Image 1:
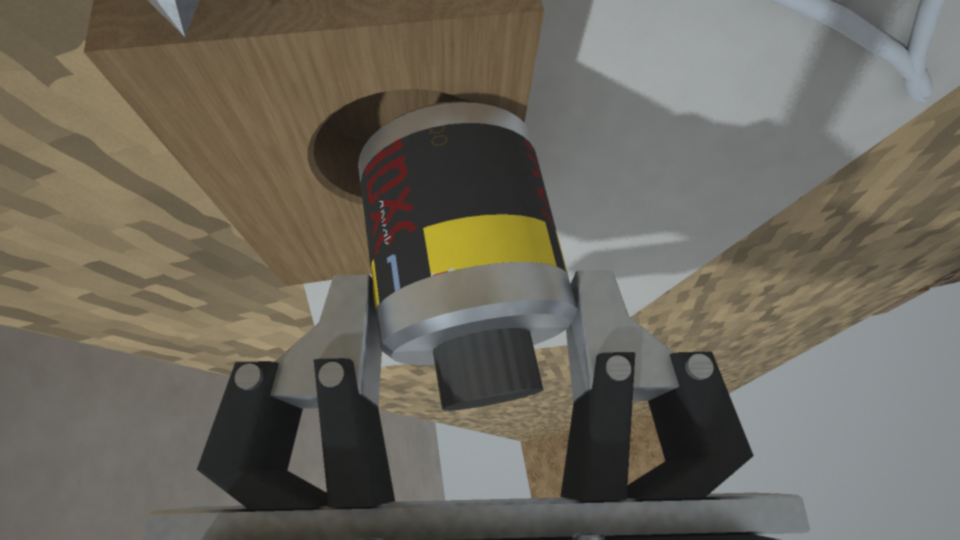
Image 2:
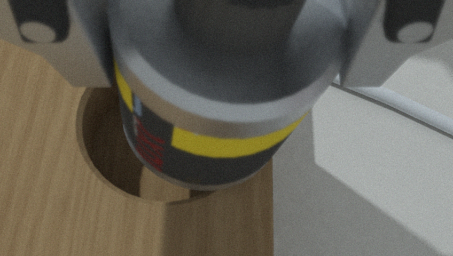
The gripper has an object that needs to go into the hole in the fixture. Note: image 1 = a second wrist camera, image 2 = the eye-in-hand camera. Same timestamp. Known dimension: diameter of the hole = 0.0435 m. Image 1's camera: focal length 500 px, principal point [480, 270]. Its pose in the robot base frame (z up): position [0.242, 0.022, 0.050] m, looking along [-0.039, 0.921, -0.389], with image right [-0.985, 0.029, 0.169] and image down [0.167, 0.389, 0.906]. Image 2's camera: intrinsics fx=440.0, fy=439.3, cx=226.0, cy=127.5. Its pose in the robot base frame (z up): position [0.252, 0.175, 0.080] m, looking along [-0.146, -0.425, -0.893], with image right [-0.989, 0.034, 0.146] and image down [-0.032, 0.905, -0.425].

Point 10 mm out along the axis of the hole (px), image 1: [412, 193]
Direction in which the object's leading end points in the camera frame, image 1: [-0.19, -0.92, 0.34]
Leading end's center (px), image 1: [445, 154]
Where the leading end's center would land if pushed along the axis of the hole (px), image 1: [445, 150]
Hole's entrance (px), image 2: [167, 119]

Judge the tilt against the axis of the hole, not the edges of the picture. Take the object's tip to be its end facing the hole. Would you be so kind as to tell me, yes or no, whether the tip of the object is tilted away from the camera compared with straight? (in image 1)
No

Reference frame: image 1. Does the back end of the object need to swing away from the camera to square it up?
No
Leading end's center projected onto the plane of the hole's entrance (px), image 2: [202, 117]

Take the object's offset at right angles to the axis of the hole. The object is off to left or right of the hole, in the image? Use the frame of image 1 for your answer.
Right

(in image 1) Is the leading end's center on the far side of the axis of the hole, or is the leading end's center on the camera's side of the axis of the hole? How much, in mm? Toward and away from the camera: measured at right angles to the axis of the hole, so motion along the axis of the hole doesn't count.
Camera's side, 1.3 mm

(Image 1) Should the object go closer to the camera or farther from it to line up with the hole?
Farther
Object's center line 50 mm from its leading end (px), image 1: [484, 356]

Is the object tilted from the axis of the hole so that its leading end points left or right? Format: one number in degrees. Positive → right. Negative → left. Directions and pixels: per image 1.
-1.0
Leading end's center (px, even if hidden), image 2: [203, 115]
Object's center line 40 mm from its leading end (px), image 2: [228, 27]
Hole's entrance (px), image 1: [407, 158]

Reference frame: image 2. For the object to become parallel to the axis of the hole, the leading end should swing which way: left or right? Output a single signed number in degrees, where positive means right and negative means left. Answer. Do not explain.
1.2

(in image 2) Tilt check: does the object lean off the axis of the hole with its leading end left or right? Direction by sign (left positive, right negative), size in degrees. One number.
1.2
